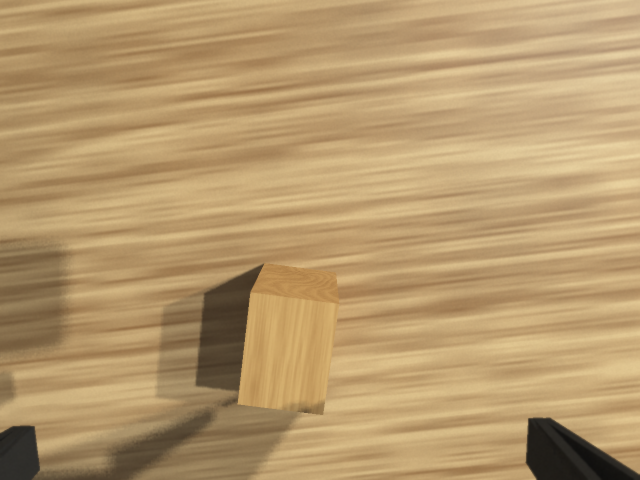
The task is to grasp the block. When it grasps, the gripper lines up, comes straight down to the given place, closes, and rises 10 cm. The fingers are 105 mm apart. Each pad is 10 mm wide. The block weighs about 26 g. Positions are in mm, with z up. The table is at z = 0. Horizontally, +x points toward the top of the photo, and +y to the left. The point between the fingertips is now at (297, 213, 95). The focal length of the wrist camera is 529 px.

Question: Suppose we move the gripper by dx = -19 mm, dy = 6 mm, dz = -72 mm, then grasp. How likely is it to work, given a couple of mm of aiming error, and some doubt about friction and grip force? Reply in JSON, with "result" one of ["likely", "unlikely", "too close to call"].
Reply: {"result": "likely"}

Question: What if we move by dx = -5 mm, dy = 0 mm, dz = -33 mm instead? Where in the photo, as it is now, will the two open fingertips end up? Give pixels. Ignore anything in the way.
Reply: (102, 398) and (479, 392)

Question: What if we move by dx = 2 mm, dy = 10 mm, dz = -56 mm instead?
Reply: (98, 341) and (426, 336)

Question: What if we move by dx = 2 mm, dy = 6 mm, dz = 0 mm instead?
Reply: (10, 436) and (501, 429)

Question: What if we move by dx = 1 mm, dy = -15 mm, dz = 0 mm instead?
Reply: (107, 443) and (597, 436)
